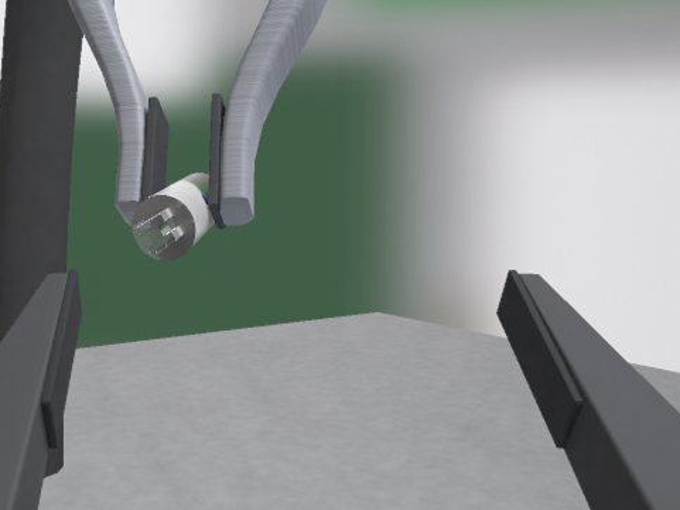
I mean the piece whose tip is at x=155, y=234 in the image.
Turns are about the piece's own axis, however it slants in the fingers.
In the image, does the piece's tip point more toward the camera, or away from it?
Toward

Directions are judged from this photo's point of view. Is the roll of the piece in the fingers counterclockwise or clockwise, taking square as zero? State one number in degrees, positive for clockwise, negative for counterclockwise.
-28

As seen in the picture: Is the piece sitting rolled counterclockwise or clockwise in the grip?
Counterclockwise

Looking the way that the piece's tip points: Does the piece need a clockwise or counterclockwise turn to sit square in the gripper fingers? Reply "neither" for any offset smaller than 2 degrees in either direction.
Counterclockwise
